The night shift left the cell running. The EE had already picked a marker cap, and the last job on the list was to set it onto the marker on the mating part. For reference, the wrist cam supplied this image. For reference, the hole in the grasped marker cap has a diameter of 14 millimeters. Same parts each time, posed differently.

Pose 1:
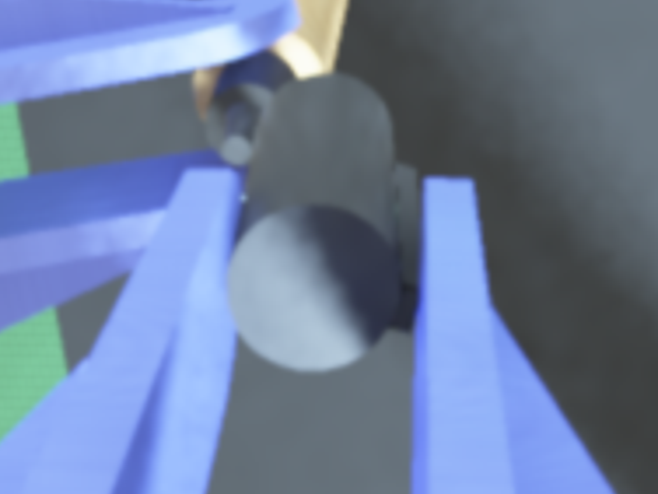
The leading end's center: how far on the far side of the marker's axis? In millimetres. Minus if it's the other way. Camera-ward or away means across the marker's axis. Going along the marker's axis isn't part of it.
-9
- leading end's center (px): [325, 135]
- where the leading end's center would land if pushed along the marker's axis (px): [330, 106]

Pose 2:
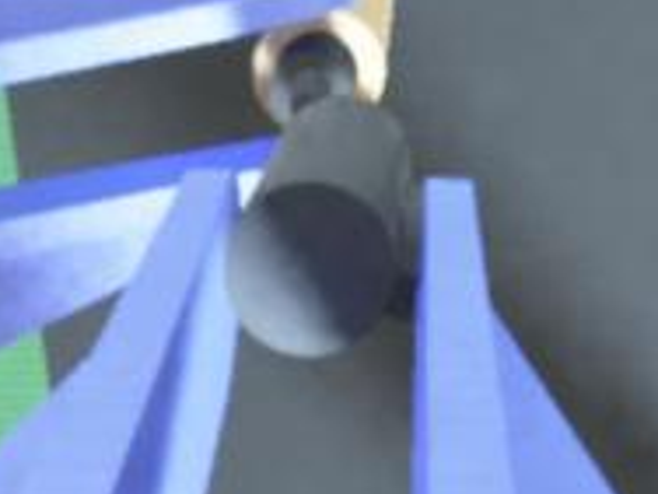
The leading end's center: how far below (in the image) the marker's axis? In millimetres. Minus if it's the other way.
4
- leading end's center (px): [343, 161]
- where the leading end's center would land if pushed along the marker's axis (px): [348, 136]

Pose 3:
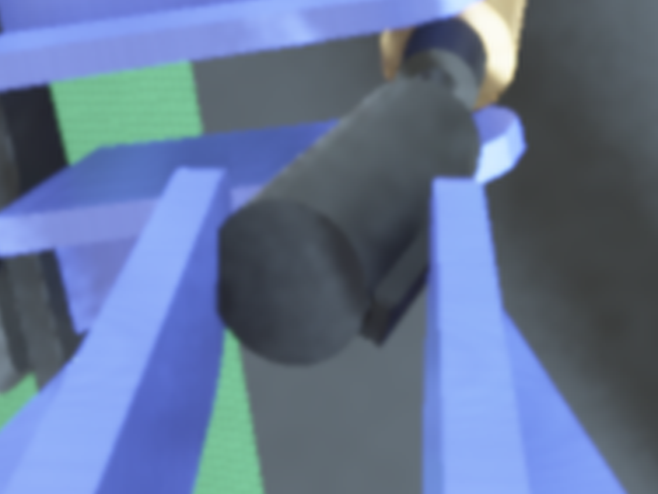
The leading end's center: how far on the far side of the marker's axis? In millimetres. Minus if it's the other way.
0
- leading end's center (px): [418, 144]
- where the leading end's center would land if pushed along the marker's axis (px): [426, 118]

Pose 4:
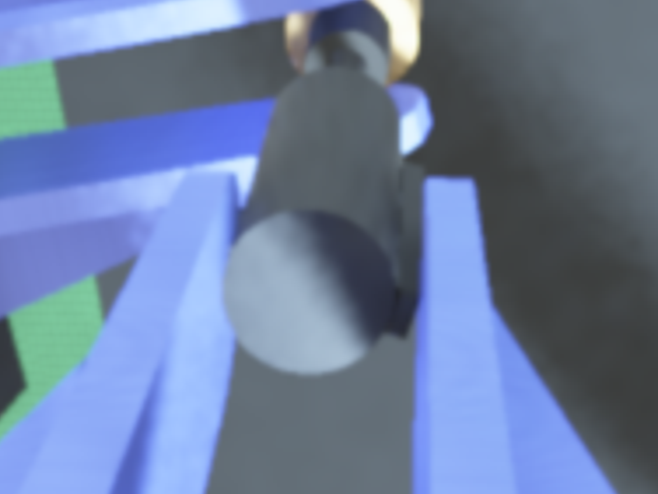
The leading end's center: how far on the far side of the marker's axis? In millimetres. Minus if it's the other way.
0
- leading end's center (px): [335, 130]
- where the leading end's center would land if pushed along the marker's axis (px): [341, 96]

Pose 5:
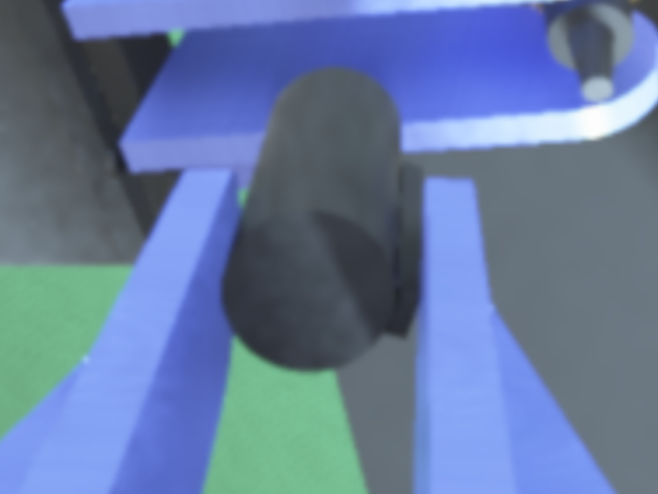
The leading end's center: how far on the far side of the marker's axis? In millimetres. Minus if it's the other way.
1
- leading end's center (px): [335, 130]
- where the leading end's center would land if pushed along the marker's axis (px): [339, 98]

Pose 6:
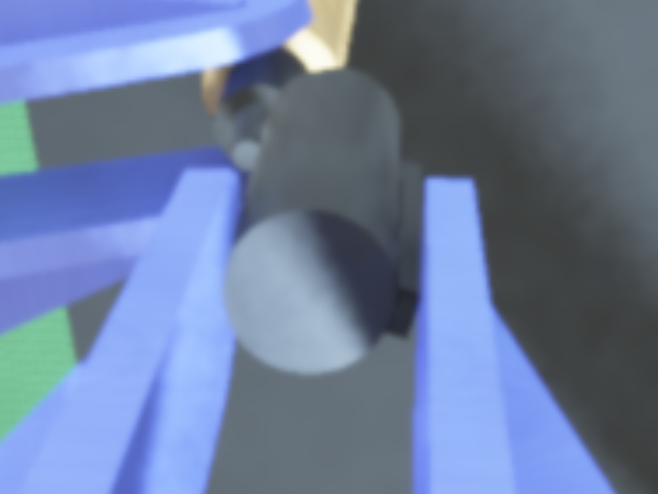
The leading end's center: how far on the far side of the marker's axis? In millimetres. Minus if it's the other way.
-7
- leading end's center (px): [333, 130]
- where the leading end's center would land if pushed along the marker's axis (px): [335, 120]

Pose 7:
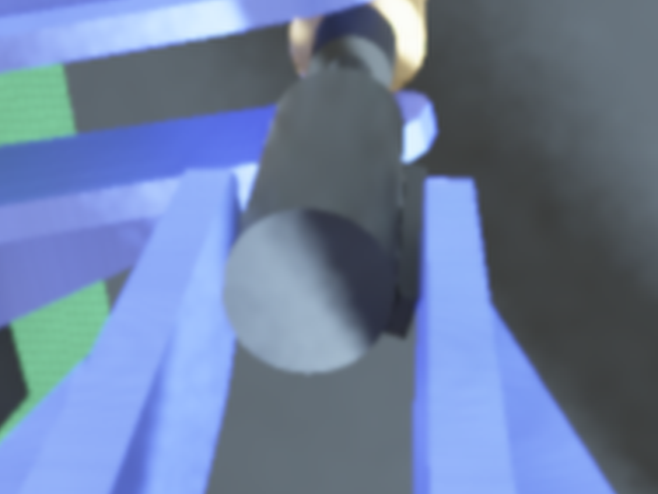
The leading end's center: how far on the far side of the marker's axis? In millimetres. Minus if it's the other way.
0
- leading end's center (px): [339, 131]
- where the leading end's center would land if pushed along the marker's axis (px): [344, 103]

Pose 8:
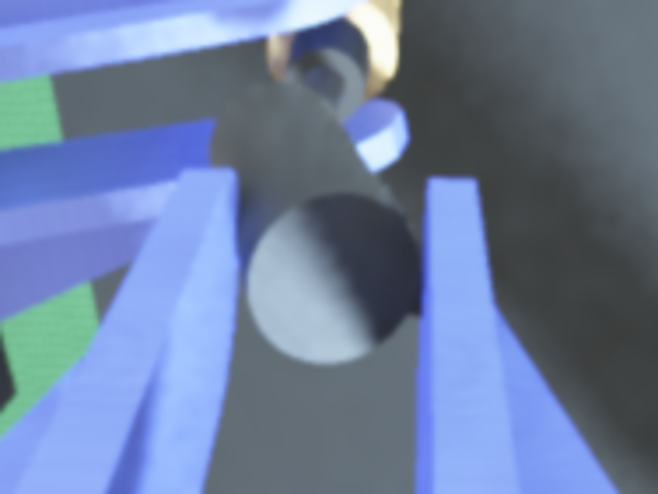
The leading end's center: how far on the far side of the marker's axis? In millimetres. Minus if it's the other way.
-2
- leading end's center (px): [276, 146]
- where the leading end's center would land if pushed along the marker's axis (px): [290, 95]
